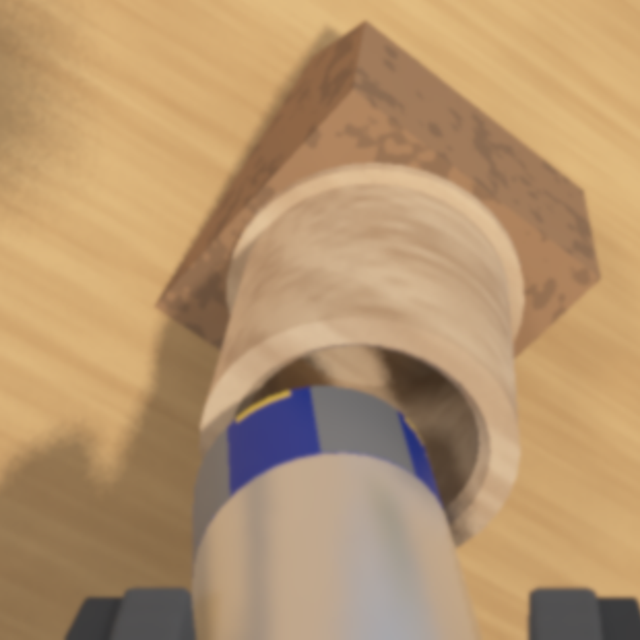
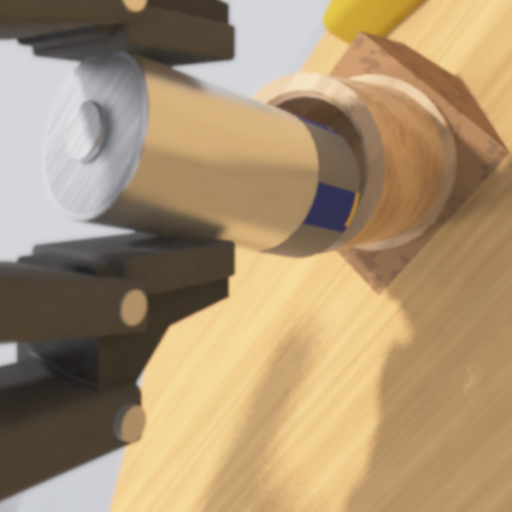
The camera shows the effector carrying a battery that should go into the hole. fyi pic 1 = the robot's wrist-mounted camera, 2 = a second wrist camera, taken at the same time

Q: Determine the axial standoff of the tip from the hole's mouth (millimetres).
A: 3

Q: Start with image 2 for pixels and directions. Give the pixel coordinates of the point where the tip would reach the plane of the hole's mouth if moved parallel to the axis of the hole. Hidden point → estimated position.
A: (310, 189)

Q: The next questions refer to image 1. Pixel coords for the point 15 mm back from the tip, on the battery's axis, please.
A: (327, 584)

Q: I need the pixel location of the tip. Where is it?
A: (313, 488)

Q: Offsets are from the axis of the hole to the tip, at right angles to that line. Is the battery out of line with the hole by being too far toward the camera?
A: No

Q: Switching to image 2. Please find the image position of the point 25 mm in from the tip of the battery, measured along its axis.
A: (210, 165)

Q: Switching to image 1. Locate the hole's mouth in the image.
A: (360, 451)

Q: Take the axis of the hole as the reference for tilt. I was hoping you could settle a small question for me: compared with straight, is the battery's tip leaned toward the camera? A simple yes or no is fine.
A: No

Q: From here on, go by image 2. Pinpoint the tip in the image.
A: (302, 190)

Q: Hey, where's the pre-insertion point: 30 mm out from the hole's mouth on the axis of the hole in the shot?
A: (202, 166)

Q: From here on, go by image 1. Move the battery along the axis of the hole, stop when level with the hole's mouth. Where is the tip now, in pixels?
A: (316, 468)

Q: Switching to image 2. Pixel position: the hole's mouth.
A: (299, 164)

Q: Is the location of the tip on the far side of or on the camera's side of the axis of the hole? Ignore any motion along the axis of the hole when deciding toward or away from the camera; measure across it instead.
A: camera's side

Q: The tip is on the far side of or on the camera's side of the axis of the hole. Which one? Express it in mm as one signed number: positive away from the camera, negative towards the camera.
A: -2
